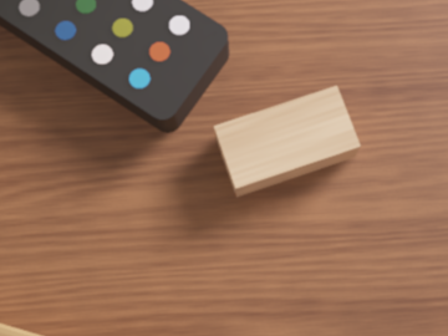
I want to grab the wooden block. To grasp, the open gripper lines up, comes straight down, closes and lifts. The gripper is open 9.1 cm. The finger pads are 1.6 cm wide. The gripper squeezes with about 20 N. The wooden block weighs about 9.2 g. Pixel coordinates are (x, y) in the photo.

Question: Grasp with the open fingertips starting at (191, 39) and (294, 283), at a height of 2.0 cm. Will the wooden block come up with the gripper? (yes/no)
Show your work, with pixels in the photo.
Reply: Way in: clear.
Between the pads: nothing. They close 0.5 cm short of it.
Answer: no
